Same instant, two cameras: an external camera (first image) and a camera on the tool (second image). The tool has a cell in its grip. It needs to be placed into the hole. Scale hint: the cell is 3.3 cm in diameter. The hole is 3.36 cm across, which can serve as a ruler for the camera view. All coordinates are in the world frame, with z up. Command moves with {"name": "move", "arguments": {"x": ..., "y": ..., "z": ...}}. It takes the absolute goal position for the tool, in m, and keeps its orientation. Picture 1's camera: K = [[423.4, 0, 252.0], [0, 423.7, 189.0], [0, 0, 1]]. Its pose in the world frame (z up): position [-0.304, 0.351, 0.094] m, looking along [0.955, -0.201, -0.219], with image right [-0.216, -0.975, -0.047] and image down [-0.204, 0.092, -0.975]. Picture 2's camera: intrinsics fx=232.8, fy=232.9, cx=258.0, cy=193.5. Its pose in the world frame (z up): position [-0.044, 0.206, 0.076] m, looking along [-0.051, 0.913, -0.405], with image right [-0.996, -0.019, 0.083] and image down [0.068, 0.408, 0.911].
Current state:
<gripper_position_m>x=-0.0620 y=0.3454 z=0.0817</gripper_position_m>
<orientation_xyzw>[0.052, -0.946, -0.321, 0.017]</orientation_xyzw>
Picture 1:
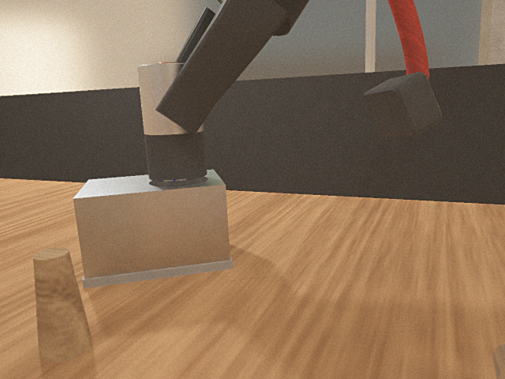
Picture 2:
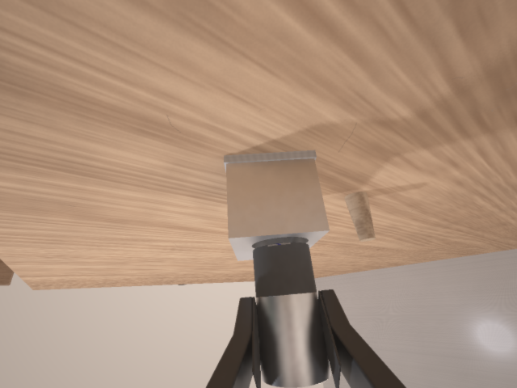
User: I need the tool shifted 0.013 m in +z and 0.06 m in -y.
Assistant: {"name": "move", "arguments": {"x": -0.0620, "y": 0.2854, "z": 0.0947}}
